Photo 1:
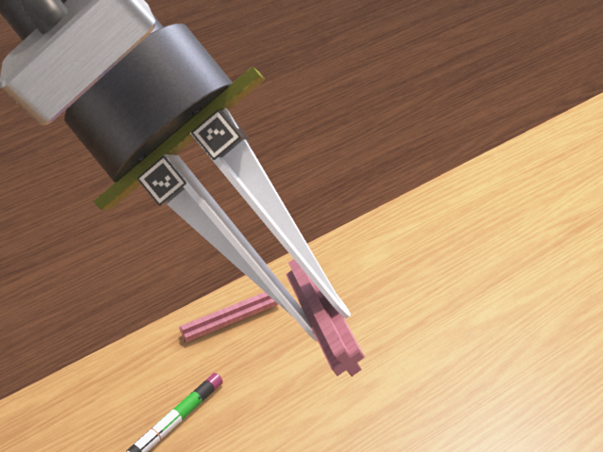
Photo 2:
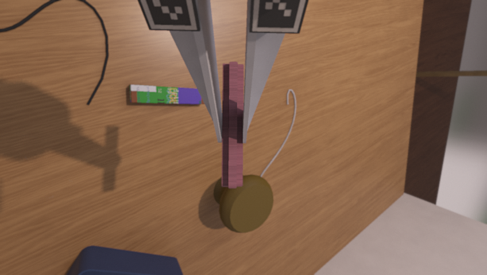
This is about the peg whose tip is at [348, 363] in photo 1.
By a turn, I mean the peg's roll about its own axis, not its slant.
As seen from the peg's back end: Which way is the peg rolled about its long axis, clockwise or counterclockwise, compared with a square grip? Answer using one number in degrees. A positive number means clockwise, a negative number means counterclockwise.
-5

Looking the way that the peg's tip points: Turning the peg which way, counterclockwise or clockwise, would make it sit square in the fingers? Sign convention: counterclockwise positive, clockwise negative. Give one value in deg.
-5

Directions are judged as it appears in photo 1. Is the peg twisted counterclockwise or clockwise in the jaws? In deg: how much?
5° clockwise
